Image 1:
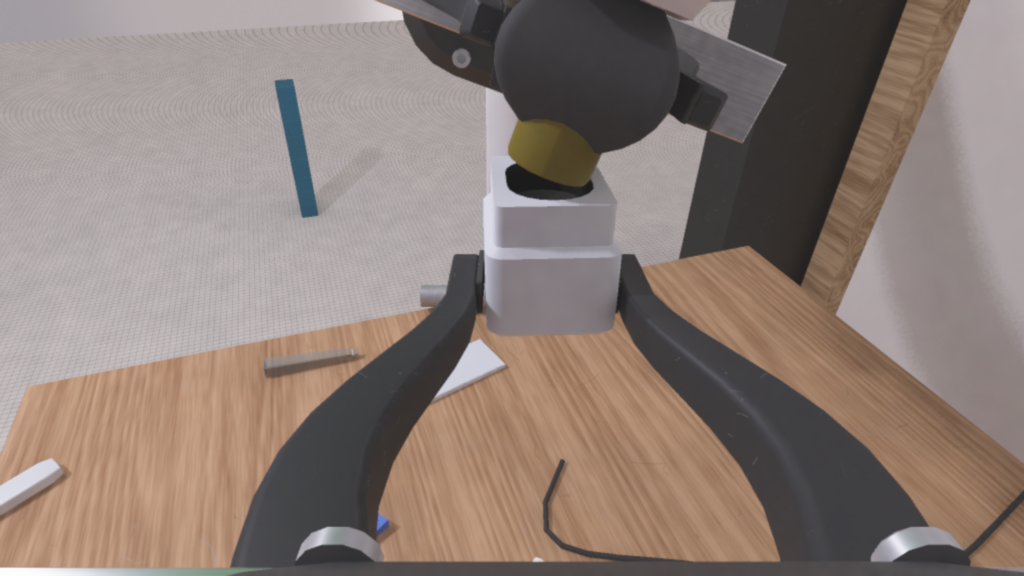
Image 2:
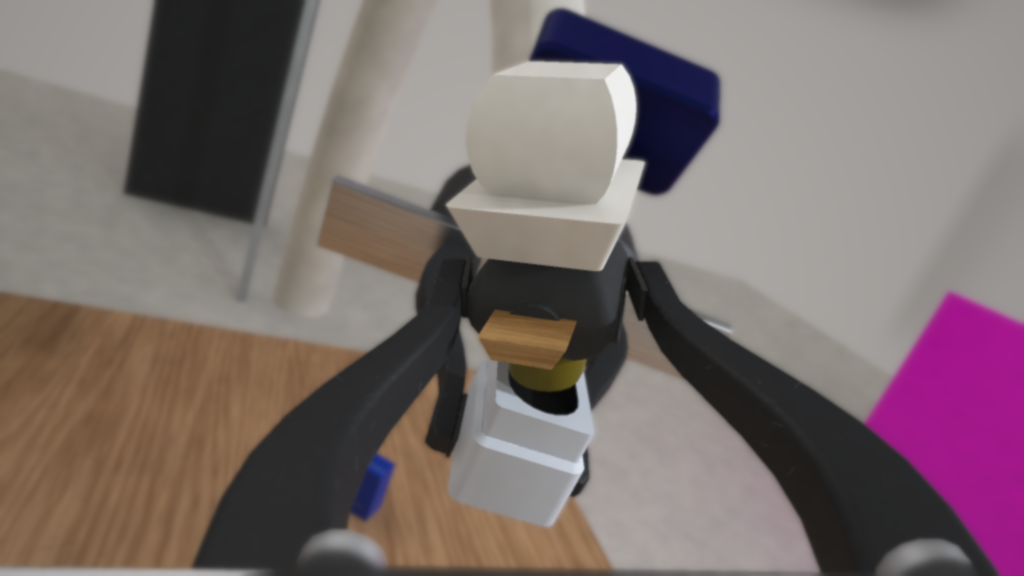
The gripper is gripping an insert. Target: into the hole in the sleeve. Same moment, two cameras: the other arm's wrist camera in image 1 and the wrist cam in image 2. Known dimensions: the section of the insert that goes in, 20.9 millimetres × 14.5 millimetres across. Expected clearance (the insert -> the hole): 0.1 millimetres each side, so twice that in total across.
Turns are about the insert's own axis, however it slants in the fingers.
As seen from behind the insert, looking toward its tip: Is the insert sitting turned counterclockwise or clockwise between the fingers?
clockwise
